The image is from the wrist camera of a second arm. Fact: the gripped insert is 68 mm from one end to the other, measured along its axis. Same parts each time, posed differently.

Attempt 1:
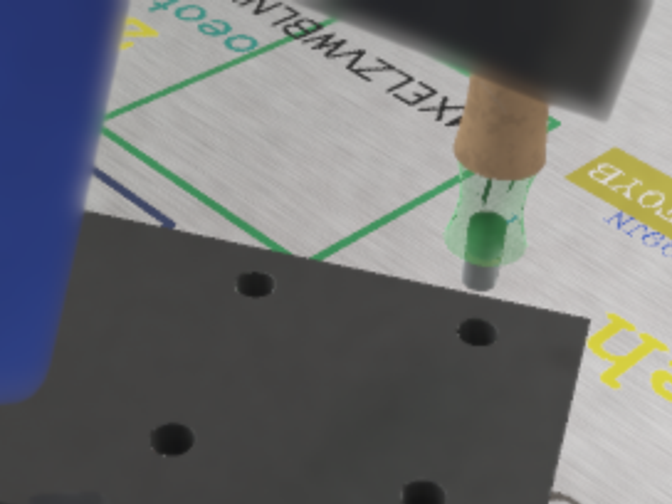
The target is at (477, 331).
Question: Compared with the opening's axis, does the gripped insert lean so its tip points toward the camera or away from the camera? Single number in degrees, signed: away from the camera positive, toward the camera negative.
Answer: 1
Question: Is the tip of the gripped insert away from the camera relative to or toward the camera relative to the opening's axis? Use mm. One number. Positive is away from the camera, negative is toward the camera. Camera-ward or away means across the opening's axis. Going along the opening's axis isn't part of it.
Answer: -1.8
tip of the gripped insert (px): (478, 280)
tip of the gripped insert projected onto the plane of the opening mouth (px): (471, 338)

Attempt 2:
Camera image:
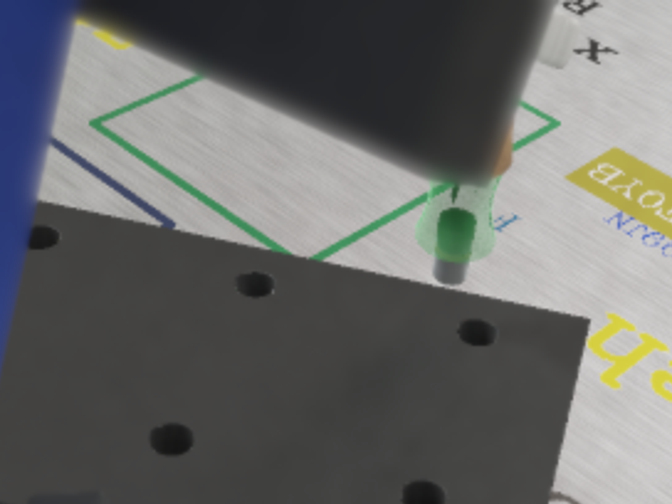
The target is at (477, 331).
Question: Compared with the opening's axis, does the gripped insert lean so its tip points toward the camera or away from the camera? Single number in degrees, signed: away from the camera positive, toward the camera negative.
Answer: 2
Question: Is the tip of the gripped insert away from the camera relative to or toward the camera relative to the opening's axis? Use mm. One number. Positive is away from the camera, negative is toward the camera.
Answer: 2.5
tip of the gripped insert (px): (449, 274)
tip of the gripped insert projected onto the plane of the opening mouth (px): (444, 317)

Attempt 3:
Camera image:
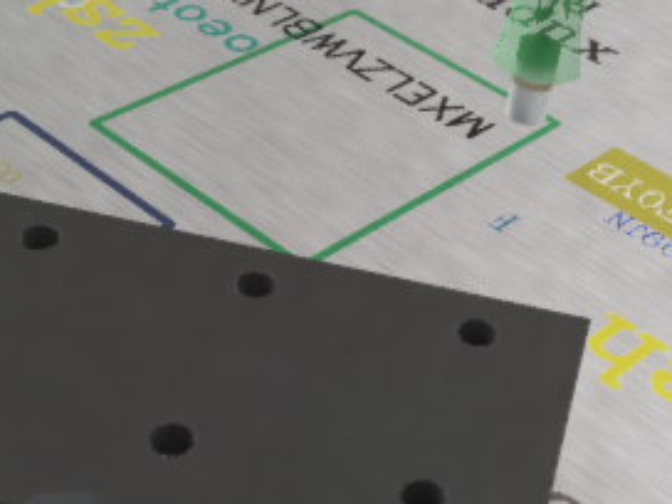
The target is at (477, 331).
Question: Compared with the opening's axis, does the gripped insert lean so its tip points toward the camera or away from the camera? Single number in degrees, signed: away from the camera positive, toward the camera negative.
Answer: -7
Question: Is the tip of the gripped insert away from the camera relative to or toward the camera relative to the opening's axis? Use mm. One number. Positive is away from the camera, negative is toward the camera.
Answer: 4.6
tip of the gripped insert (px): (524, 116)
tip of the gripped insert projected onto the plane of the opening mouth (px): (495, 315)

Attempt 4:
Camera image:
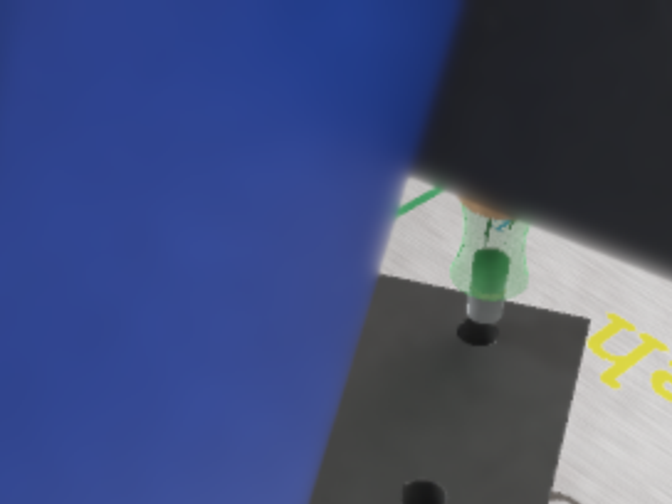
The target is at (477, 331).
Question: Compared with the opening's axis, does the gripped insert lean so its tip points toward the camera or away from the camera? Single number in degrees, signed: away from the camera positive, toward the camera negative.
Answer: 0
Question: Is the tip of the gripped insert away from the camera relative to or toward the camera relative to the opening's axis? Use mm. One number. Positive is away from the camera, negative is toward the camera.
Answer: 1.3
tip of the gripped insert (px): (484, 313)
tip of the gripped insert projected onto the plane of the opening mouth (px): (482, 327)

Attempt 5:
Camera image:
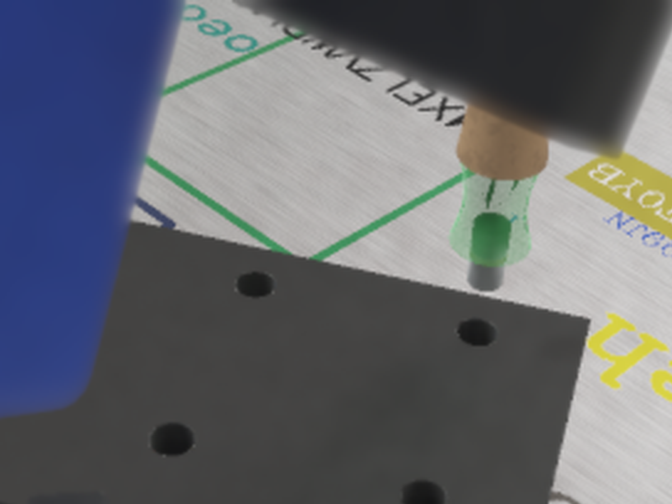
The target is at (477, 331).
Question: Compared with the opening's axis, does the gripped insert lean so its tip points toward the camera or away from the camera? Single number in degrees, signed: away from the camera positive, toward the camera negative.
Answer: 0
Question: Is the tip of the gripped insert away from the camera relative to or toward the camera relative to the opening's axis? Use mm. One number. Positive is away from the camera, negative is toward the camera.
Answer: 0.0
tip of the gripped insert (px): (484, 280)
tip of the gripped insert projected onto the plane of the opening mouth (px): (477, 331)

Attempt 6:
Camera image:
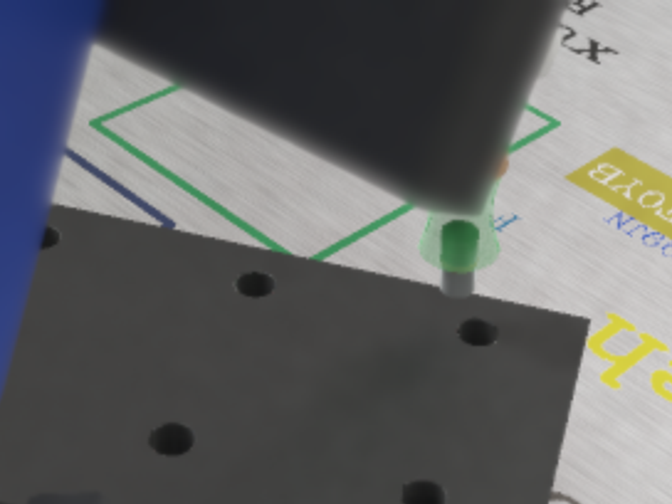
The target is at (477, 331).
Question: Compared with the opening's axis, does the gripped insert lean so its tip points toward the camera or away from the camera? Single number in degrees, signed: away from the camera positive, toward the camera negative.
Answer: -1
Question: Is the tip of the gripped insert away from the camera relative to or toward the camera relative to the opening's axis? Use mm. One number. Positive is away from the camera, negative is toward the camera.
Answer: 1.9
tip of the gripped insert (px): (457, 287)
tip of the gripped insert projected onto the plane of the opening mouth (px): (453, 321)

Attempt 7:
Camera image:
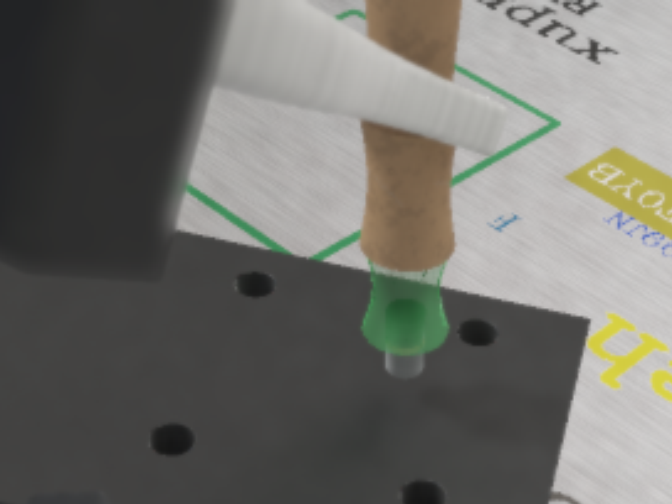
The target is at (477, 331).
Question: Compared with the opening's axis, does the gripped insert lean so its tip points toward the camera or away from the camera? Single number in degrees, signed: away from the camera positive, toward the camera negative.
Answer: -1
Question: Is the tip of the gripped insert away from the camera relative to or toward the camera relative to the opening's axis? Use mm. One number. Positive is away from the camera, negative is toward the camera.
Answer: -15.5
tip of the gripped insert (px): (404, 366)
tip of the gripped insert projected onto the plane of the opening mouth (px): (402, 389)

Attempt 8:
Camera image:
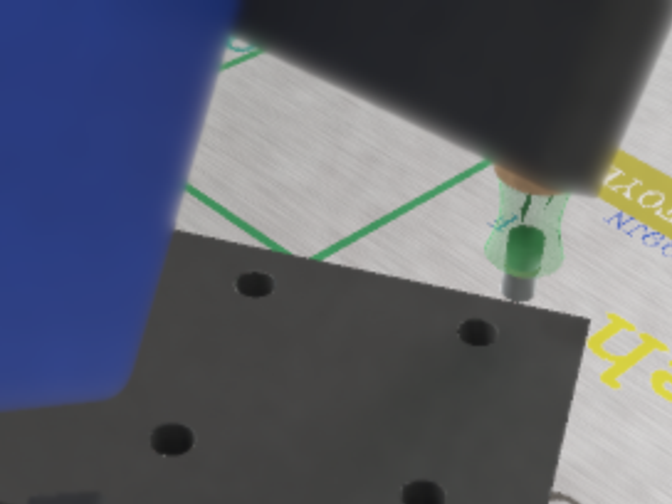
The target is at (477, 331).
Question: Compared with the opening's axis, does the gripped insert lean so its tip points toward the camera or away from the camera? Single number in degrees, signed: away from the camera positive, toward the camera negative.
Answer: 0
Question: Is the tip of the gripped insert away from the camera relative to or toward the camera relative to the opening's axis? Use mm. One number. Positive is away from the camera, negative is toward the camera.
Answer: 4.3
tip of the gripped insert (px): (517, 291)
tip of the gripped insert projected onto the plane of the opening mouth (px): (513, 319)
